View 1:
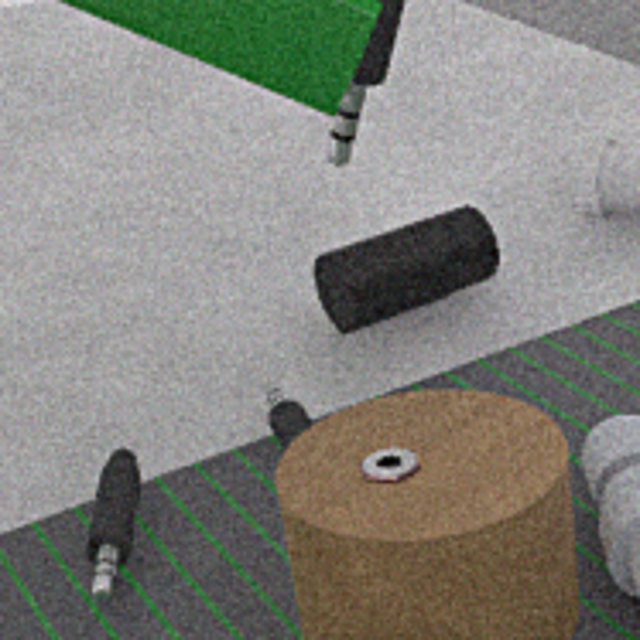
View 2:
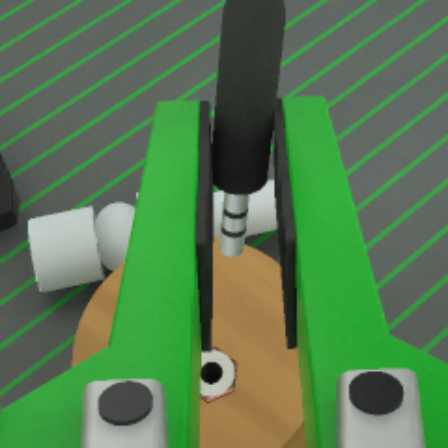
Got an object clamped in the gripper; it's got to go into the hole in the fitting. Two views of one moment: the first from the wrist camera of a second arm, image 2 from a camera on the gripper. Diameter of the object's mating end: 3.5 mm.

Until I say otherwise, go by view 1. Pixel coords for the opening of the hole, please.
(389, 462)
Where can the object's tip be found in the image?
(336, 161)
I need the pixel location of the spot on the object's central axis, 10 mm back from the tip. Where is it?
(351, 98)
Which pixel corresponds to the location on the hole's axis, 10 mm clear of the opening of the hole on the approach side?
(382, 406)
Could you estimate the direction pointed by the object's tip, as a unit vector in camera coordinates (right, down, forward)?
[-0.23, 0.80, 0.56]
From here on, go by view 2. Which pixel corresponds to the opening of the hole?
(211, 372)
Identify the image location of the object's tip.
(231, 250)
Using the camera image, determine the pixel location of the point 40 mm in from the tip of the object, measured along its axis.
(254, 14)
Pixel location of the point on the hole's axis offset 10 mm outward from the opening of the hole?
(209, 353)
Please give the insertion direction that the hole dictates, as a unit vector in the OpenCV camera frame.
[0.00, 0.61, 0.80]
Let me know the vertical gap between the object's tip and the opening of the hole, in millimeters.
52.0 mm
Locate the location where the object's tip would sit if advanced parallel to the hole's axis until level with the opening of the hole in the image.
(238, 375)
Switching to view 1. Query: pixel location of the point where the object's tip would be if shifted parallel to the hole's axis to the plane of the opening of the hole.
(380, 479)
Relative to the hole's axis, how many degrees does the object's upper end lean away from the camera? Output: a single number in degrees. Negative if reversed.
-11
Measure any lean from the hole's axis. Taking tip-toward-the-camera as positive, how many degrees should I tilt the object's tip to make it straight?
11 degrees
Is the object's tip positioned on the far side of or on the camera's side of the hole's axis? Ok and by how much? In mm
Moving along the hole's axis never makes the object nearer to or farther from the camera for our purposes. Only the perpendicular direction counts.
camera's side, 4.7 mm
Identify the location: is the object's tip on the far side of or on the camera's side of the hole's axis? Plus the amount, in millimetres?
camera's side, 4.7 mm
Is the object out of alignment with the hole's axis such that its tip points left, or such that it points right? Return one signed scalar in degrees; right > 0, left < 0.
-18
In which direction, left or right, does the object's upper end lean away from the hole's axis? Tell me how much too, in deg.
right, 18 deg
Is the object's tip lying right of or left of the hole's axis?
left
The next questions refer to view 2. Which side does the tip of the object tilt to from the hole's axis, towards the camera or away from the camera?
towards
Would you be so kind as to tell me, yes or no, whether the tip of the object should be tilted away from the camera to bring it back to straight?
Yes
